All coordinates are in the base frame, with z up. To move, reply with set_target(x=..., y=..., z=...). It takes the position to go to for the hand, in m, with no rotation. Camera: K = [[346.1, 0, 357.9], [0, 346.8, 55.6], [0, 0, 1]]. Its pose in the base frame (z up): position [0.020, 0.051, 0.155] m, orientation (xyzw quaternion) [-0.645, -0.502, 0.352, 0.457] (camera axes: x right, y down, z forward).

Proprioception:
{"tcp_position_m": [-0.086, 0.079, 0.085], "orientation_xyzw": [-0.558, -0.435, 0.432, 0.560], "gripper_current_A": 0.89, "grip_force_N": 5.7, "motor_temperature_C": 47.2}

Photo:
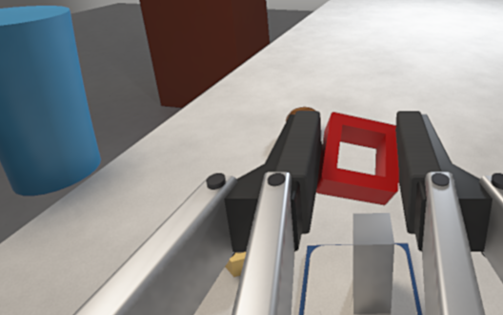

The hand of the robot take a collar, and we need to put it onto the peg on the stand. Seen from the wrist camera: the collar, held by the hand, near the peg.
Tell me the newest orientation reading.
[-0.558, -0.435, 0.432, 0.560]
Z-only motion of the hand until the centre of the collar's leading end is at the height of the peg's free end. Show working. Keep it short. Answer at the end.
Now at [-0.086, 0.079, 0.085]
Move by [0.000, 0.000, -0.032]
x: -0.086 + 0.000 = -0.086
y: 0.079 + 0.000 = 0.079
z: 0.085 - 0.032 = 0.053
Answer: set_target(x=-0.086, y=0.079, z=0.053)
